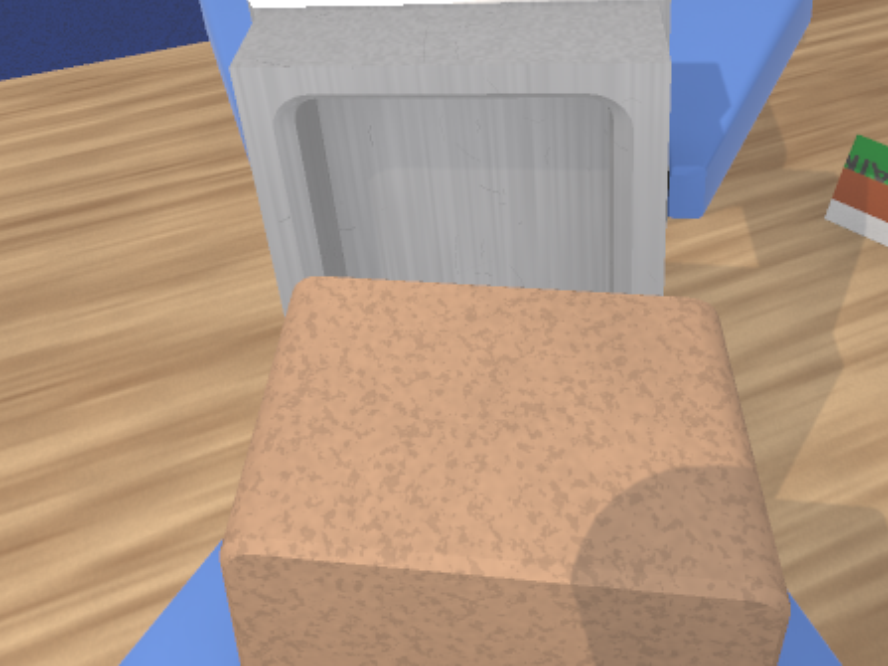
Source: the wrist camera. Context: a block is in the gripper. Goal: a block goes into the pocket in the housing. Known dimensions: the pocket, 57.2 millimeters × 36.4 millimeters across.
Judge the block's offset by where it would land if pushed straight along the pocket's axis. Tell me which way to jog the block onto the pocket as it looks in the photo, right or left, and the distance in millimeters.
Left, 5.0 millimeters

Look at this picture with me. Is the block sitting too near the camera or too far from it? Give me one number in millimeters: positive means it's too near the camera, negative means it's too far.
+2.9 mm

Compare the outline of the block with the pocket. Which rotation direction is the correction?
Counterclockwise

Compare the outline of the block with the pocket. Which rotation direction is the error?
Clockwise

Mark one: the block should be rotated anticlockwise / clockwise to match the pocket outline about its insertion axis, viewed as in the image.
anticlockwise
